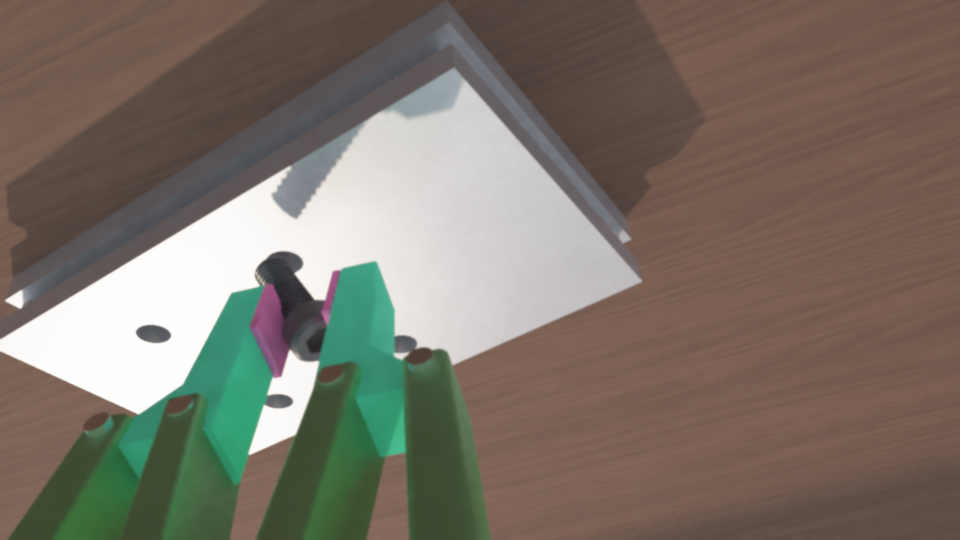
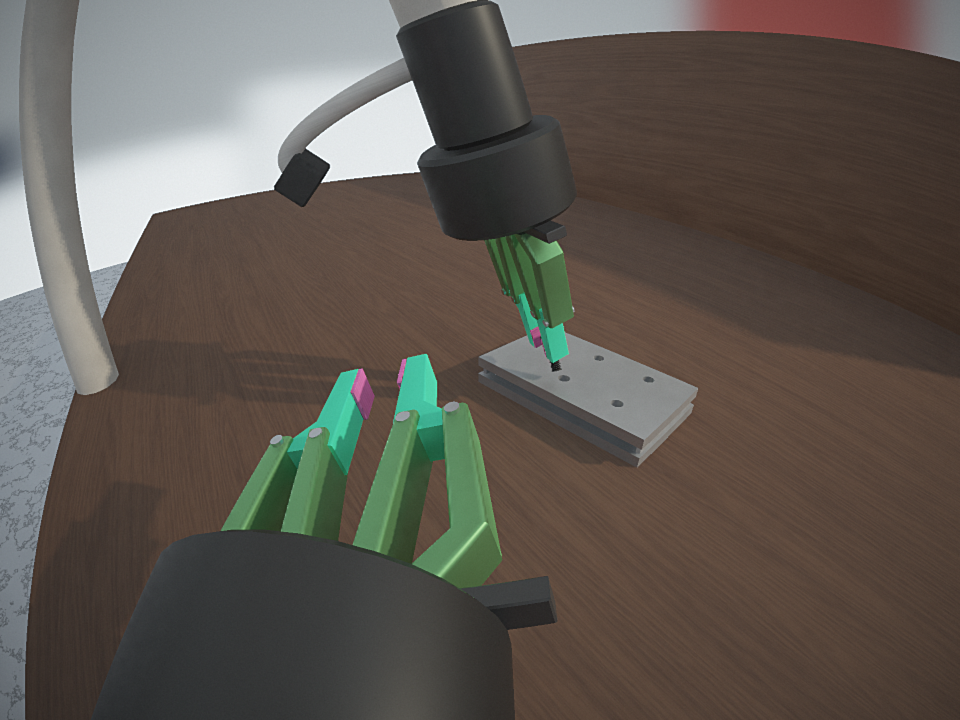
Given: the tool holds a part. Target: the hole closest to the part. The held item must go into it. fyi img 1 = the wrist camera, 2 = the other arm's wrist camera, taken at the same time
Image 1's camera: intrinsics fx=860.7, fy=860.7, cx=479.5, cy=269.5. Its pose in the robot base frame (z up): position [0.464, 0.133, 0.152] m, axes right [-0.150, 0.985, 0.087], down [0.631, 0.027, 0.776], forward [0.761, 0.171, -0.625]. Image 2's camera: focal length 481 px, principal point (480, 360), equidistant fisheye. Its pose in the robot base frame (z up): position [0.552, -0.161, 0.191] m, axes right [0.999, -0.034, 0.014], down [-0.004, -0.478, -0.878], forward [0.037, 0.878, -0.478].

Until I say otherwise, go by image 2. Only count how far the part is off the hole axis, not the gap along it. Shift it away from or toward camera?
Away
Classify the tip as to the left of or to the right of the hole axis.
Left
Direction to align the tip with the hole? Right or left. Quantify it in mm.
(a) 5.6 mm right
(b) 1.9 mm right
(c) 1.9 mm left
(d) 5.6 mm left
a
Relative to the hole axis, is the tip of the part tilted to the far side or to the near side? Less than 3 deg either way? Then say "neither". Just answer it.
Near side
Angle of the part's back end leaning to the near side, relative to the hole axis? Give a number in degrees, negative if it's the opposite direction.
-24
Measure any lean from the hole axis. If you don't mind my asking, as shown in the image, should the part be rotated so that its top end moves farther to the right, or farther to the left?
Its top end should move 19° farther to the right.
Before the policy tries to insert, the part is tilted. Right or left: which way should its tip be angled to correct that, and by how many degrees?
Left, 19 degrees
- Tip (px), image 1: (270, 270)
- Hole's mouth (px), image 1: (284, 262)
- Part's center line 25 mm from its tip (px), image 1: (319, 337)
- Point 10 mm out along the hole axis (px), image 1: (282, 297)
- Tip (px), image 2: (556, 370)
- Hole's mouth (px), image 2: (564, 378)
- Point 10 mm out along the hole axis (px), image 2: (565, 365)
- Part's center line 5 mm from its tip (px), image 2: (555, 363)
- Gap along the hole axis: 7.5 mm
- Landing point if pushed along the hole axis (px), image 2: (555, 380)
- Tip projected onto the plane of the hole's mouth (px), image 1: (272, 244)
